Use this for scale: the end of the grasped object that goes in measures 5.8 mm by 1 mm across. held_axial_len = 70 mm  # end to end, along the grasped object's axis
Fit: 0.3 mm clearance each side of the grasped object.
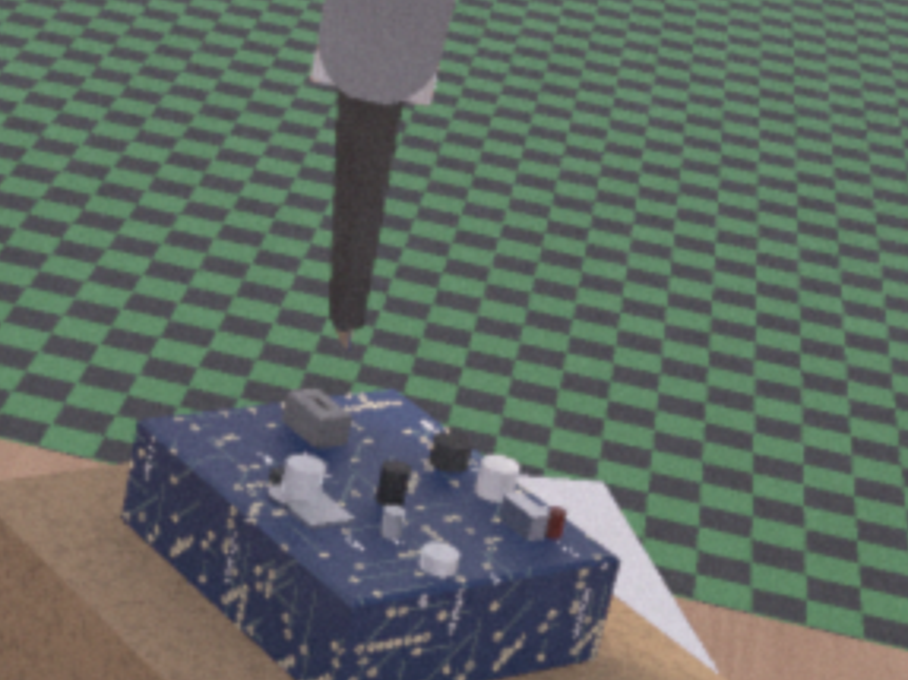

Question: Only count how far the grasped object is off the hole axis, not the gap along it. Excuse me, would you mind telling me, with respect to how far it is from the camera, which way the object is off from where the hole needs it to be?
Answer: Too near the camera

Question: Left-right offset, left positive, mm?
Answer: -2.1 mm

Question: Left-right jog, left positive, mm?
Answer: 2.1 mm

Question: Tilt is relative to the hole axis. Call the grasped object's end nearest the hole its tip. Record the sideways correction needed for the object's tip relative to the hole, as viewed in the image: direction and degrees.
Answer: Left, 4°

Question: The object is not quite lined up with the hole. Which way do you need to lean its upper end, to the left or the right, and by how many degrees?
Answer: To the right, 4°

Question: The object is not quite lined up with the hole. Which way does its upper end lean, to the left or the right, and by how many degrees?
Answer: To the left, 4°

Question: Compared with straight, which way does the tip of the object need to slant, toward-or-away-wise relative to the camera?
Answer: Toward the camera

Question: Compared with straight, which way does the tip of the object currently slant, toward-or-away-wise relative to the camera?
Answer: Away from the camera
